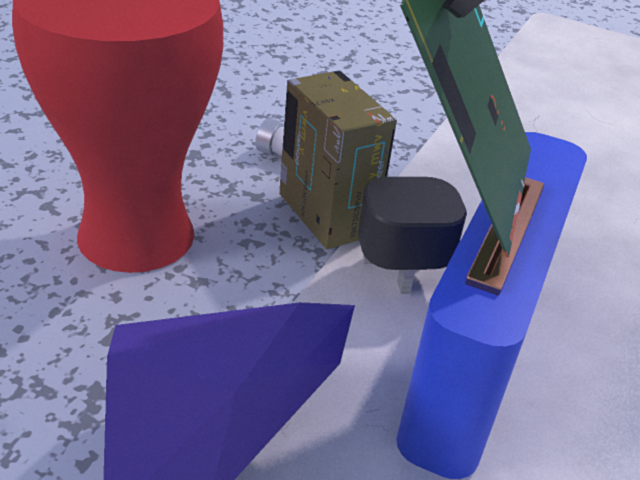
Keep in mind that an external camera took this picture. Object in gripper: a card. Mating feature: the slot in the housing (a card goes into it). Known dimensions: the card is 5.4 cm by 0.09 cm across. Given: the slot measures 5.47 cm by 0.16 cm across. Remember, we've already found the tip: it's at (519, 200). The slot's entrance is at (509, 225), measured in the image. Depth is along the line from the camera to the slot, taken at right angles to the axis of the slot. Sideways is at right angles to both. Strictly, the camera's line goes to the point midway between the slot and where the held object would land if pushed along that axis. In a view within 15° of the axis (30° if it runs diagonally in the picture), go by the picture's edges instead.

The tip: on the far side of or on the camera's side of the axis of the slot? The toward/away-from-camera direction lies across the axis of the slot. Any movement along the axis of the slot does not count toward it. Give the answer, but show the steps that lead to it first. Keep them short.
Tip at (519, 200), slot at (509, 225)
Gap along the axis ≈ 7.5 mm
Pushed straight in, it lands at (514, 218)
Its miss has a component of 8.4 px away from the camera
Scale that way ≈ 1.75 px/mm
Offset = 8.4 / 1.75 = 4.8 mm
Answer: Far side
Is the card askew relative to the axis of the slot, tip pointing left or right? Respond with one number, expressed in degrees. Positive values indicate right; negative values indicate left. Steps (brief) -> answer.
Tip at (519, 200)
50 mm back along its center line: (469, 69)
If it were straight, that would be at (563, 57)
The difference has a component of 86.5 px left
At about 3.55 px/mm, that's 86.5 / 3.55 = 24.4 mm
Its top leans asin(24.4 / 50) = 29° that way, so its tip points right
Answer: 29
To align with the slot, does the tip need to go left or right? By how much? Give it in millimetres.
0.8 mm left
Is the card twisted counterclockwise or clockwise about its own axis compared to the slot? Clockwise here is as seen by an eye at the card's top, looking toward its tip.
Counterclockwise
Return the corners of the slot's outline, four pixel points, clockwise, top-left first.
(524, 184), (529, 186), (490, 273), (485, 271)
